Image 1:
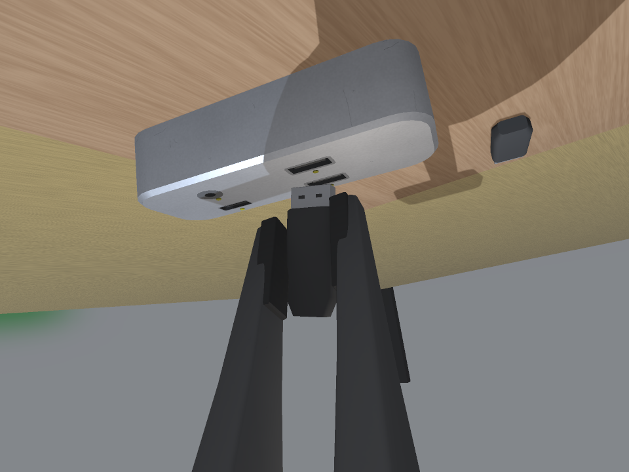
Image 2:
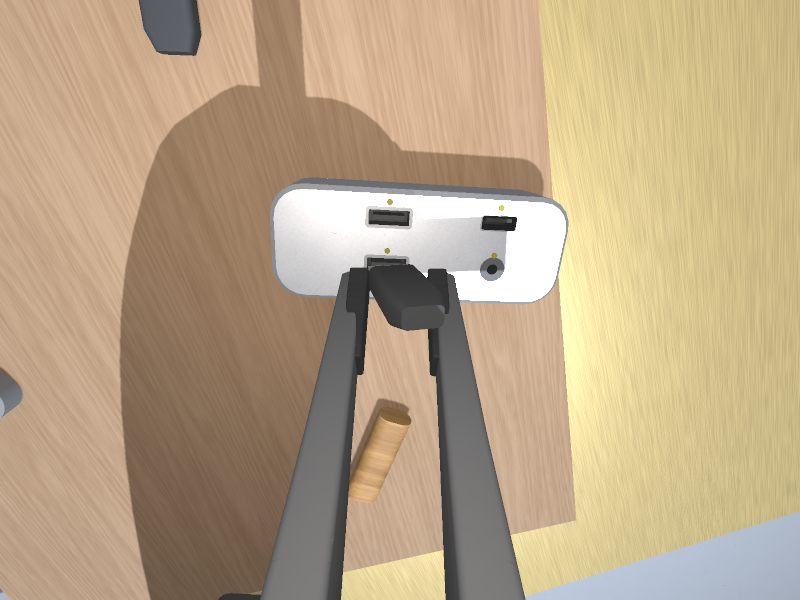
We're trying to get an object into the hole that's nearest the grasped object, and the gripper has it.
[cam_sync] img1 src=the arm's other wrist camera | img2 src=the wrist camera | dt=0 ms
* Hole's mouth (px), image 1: [310, 166]
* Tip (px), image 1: [313, 187]
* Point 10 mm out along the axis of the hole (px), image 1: [314, 194]
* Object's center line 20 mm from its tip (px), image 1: [312, 248]
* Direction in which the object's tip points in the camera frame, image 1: [0.01, -0.99, 0.13]
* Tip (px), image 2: [387, 271]
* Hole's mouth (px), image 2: [386, 265]
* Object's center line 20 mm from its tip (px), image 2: [401, 290]
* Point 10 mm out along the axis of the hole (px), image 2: [387, 273]
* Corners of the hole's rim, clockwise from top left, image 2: [367, 257], [406, 259], [405, 272], [366, 271]
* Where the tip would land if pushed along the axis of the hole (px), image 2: [386, 265]
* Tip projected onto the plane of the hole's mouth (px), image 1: [309, 166]

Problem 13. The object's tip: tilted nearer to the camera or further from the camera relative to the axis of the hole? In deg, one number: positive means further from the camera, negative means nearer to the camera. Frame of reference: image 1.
-4.5

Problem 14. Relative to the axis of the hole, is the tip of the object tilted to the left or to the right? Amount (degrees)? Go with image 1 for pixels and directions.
Right, 9.1°

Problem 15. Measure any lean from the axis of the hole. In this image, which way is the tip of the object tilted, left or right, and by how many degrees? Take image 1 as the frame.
Right, 9.1 degrees

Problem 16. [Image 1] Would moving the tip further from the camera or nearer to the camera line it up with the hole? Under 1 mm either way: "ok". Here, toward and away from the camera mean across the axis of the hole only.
ok
